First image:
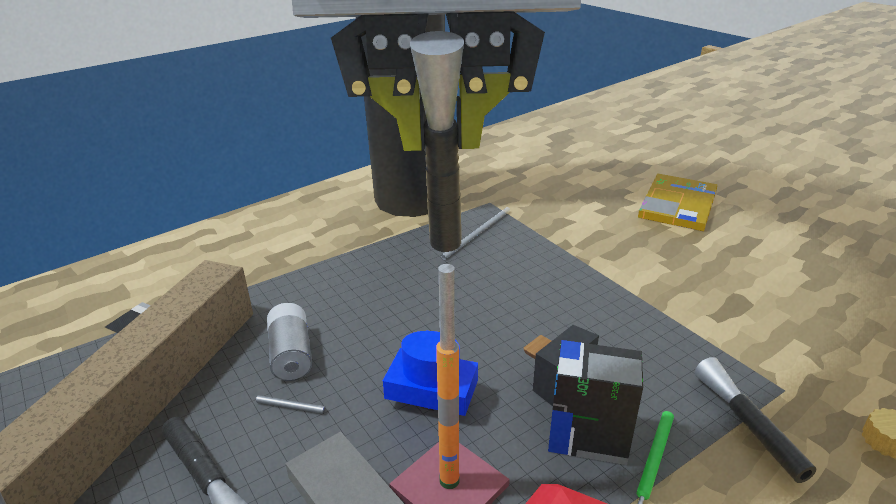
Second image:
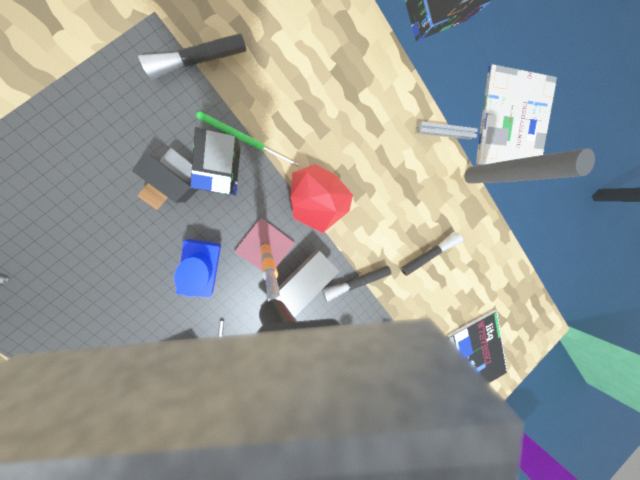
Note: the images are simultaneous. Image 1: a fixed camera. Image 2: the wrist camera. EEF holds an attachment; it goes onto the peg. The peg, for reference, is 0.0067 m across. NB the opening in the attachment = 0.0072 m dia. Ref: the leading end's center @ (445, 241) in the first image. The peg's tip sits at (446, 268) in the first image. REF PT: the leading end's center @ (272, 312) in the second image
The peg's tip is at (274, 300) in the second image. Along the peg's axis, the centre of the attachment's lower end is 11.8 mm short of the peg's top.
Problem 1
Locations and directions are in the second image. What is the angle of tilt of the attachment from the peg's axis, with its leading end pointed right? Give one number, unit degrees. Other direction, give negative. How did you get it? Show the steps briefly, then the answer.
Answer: Leading end at (272, 312)
10 mm back along its center line: (278, 322)
If it were straight, that would be at (274, 323)
The difference has a component of 4.4 px right
At about 2.49 px/mm, that's 4.4 / 2.49 = 1.8 mm
Its back end leans asin(1.8 / 10) = 10° that way, so its leading end points left
Answer: -10

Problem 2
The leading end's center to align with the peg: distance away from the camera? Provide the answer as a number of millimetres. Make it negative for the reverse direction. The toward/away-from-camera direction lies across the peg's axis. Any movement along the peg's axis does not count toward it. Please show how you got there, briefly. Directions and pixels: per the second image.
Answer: The second image: leading end at (272, 312), peg at (274, 300)
The first image: leading end at (445, 241), peg at (446, 268)
Let g be the gap along the axis, d the offset away from the second image's camera, and s the offset to the right in the second image
s ≈ -1.7 mm
In the second image it looks 4.8 mm out along the axis: 0.41 g + 0.91 d + 0.02 s = 4.8
In the first image it looks 10.7 mm out along the axis: 0.83 g - 0.02 d - 0.56 s = 10.7
Solving: g = 11.7 mm, d = 0.0 mm
Answer: 0.0

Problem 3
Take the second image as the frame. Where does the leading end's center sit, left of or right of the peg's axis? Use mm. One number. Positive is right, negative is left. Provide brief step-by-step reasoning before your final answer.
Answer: Leading end at (272, 312), peg at (274, 300)
Gap along the axis ≈ 11.8 mm
Pushed straight on, it lands at (271, 301)
Its miss has a component of 3.5 px left
Scale that way ≈ 2.05 px/mm
Offset = 3.5 / 2.05 = 1.7 mm
Answer: -1.7

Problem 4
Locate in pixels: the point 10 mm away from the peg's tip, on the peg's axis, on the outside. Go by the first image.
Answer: (446, 247)

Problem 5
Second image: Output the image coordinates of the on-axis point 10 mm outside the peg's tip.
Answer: (276, 309)

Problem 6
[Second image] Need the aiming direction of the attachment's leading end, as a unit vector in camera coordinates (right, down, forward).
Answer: [-0.41, -0.17, 0.89]

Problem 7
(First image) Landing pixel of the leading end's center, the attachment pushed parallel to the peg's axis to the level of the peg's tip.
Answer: (446, 265)
